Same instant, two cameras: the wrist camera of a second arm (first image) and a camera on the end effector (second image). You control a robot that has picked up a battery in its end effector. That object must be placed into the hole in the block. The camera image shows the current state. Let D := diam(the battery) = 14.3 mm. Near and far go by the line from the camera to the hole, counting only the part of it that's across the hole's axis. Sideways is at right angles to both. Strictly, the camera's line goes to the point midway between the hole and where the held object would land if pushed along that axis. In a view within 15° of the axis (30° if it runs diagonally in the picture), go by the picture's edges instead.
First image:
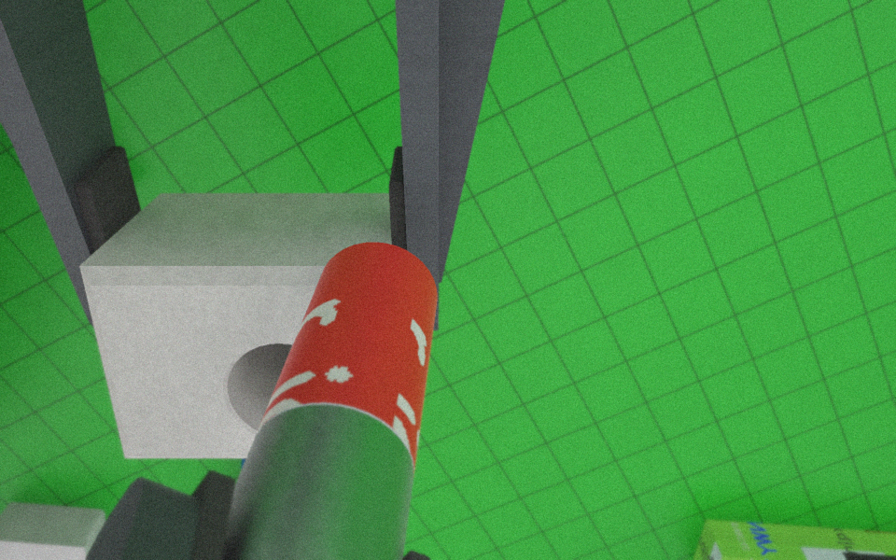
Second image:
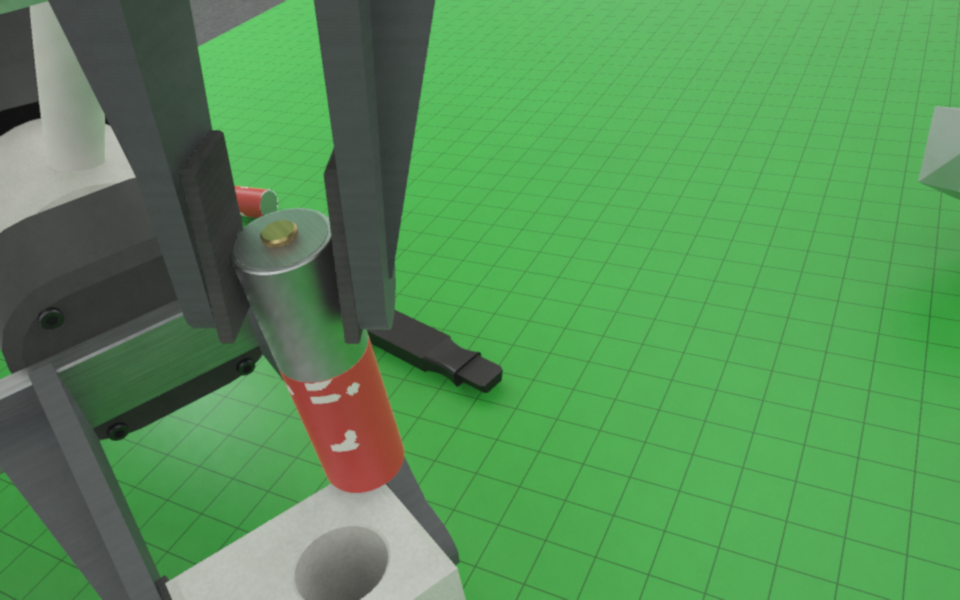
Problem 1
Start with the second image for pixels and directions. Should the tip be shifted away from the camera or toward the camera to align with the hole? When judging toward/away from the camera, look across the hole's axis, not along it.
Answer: Toward
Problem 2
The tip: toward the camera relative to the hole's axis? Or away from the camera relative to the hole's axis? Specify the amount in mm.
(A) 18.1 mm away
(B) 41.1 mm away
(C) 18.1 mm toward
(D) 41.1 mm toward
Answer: A
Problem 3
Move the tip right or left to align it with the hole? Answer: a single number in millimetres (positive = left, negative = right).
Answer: 9.4
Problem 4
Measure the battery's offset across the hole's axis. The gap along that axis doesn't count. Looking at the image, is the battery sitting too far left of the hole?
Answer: No
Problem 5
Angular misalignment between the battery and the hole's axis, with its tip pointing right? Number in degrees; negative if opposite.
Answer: 1.8
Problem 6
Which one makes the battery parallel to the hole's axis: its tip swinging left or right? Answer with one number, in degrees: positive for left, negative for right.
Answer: 1.8
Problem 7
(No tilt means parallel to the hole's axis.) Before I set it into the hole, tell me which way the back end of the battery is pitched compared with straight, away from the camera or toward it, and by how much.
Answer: Toward the camera by 6.2°
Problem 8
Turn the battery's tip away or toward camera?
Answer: toward
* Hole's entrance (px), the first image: (283, 394)
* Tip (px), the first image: (378, 292)
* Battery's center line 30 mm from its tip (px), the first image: (329, 477)
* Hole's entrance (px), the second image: (340, 563)
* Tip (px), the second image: (365, 459)
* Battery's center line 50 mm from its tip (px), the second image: (280, 237)
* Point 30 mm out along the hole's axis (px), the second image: (286, 428)
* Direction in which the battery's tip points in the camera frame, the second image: [0.13, 0.73, 0.67]
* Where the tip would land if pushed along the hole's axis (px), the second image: (366, 464)
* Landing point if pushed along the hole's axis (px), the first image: (379, 288)
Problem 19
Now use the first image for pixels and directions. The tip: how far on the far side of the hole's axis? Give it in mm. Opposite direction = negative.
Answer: -18.9
